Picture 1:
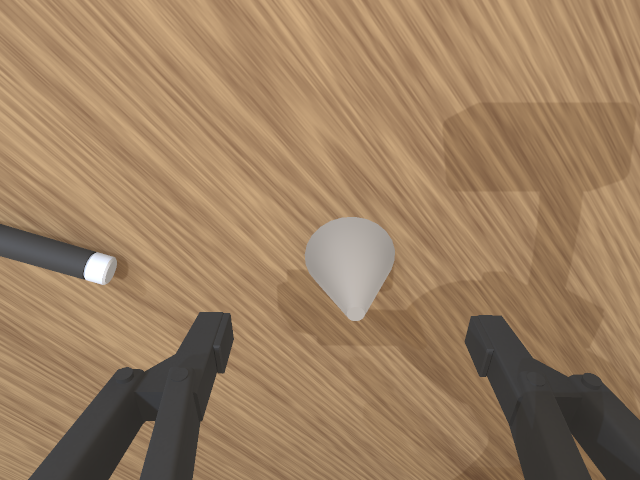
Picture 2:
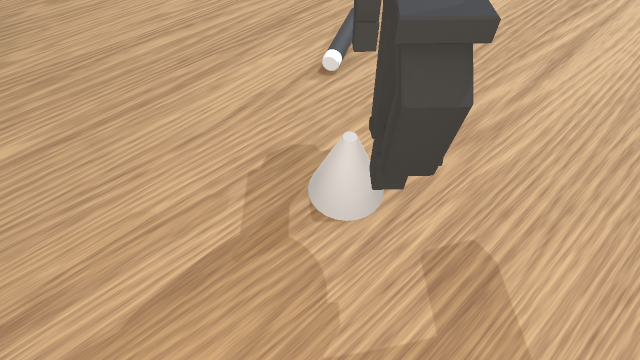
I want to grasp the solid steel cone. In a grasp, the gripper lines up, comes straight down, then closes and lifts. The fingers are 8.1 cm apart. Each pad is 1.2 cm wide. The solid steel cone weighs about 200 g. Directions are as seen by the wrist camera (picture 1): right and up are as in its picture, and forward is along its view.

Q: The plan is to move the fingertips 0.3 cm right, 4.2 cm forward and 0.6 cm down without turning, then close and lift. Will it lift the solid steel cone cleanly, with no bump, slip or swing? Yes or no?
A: No
